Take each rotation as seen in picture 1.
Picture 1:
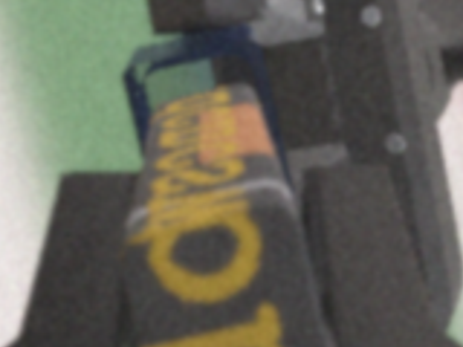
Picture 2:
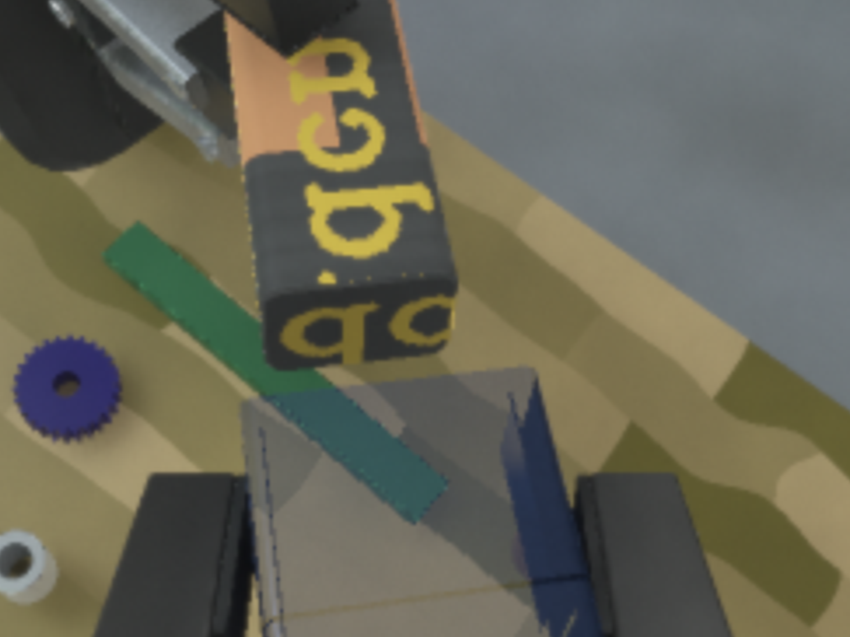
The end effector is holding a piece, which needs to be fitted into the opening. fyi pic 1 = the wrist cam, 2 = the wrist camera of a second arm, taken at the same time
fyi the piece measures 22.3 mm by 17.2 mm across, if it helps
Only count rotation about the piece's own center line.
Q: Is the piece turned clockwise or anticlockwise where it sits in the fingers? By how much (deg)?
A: 11.9 degrees anticlockwise

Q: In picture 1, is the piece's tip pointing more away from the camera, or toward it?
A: Away

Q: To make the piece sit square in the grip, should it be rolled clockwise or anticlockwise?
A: Clockwise
